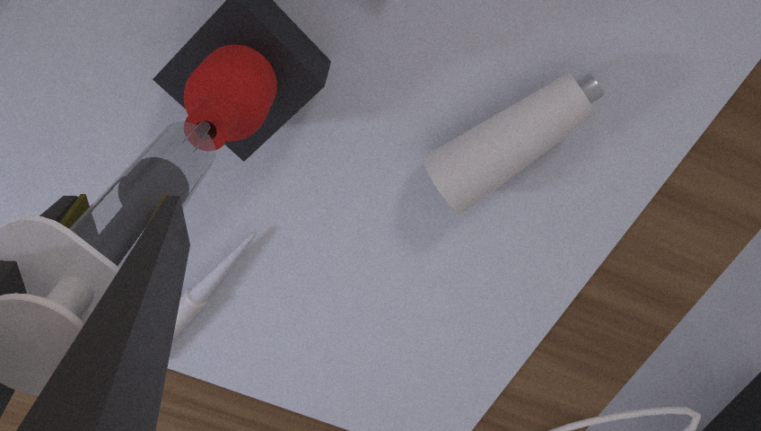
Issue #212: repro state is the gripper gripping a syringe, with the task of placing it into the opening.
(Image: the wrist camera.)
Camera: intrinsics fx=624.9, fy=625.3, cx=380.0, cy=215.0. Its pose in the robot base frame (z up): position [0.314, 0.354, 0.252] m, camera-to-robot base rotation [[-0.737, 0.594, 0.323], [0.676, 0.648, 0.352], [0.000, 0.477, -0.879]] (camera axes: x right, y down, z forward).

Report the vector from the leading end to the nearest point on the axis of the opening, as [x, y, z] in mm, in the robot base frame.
[1.1, 1.2, 0.0]

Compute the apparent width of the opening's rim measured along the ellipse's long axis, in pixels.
22

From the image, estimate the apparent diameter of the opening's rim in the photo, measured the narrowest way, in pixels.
19

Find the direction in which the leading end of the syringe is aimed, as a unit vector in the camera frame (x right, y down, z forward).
[0.03, -0.48, 0.88]

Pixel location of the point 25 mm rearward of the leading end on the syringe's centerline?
(177, 161)

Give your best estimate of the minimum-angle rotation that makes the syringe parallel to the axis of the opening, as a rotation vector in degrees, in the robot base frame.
[-1, -1, 0]

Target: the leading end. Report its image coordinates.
(204, 126)

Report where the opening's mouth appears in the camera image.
(206, 130)

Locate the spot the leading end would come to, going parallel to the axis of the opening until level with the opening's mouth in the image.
(205, 125)

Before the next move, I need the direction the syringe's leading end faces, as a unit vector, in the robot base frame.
[-0.02, 0.02, -1.00]

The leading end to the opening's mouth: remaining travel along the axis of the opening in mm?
0.8 mm

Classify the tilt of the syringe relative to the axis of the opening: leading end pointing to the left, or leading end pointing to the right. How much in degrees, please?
1 degree right

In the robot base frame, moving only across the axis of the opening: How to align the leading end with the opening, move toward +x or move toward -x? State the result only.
+x

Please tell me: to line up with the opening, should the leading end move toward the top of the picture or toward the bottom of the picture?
Down

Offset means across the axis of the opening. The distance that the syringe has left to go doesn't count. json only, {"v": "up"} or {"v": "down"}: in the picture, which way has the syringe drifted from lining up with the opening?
{"v": "up"}

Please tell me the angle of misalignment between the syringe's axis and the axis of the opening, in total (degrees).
1
